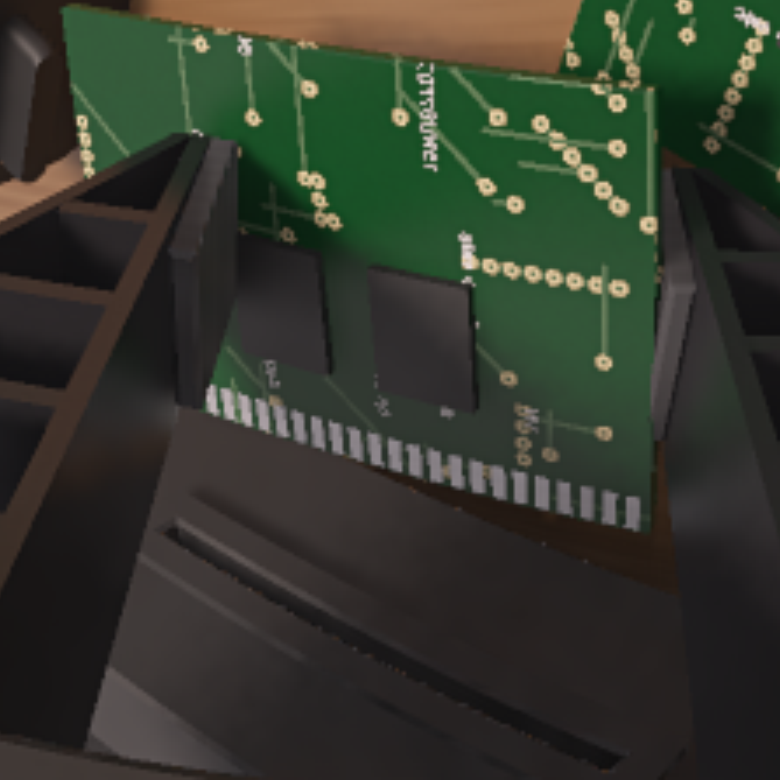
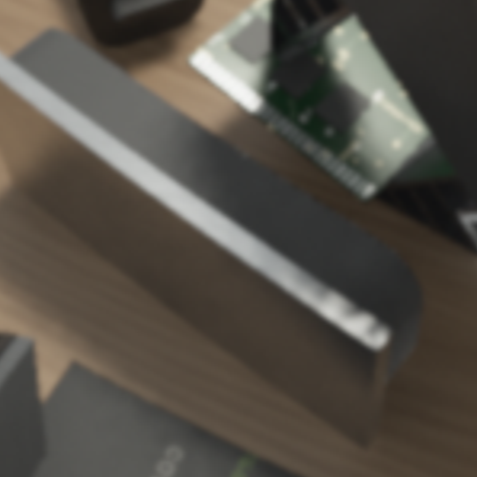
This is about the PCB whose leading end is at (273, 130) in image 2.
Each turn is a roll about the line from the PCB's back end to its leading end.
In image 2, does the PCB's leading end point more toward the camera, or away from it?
Toward
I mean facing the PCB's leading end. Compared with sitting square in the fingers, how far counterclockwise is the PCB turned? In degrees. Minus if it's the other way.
26
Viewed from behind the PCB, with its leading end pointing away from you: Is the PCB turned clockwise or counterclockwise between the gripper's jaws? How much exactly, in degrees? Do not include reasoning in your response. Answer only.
Clockwise, 26°
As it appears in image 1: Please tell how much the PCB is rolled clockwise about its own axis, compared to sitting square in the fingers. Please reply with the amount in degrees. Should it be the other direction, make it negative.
26
